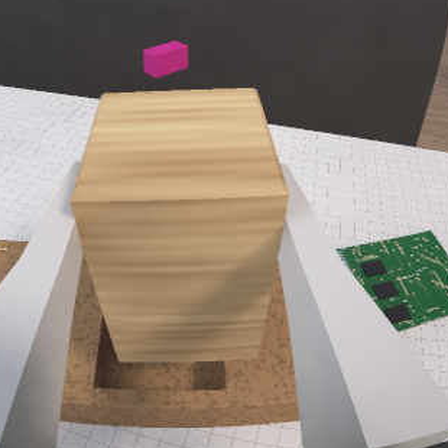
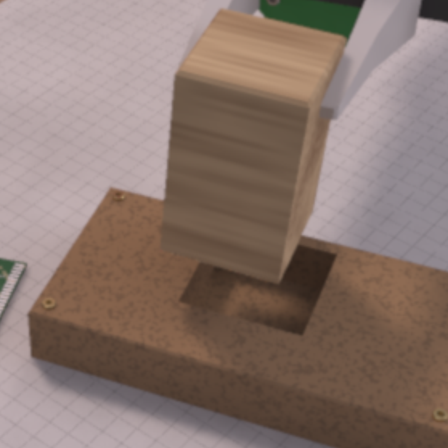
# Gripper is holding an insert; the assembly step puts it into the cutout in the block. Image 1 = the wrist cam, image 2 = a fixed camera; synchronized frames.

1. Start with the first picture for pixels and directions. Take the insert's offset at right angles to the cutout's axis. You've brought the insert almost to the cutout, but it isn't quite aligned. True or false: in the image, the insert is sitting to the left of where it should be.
False
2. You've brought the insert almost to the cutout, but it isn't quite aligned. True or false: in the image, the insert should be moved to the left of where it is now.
True
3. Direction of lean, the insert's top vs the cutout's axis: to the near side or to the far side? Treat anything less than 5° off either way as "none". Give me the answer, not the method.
none
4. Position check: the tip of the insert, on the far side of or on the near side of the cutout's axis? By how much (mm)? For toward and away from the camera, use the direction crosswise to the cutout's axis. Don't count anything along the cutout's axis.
0 mm
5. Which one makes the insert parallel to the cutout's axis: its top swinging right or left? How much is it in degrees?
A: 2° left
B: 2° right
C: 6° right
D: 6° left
B
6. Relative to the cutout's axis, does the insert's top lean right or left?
Left
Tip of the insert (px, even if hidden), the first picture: (187, 308)
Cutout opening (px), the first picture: (161, 335)
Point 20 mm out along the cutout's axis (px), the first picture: (158, 304)
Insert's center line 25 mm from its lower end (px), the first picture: (184, 260)
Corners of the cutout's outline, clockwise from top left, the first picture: (106, 287), (219, 287), (226, 389), (93, 387)
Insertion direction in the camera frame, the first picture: [0.01, 0.85, 0.53]
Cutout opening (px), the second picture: (259, 277)
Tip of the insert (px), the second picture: (237, 232)
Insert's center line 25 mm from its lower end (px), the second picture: (246, 172)
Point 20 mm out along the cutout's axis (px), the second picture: (264, 232)
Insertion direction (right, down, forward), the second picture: [0.02, 0.69, 0.73]
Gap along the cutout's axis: 17 mm
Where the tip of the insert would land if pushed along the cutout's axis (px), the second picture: (234, 271)
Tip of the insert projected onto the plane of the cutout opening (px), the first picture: (186, 335)
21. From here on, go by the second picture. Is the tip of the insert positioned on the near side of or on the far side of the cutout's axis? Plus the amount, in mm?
2 mm to the far side
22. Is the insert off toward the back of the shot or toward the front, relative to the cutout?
Toward the back
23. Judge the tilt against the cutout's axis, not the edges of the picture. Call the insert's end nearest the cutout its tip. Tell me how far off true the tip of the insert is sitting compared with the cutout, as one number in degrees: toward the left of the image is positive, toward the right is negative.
2°
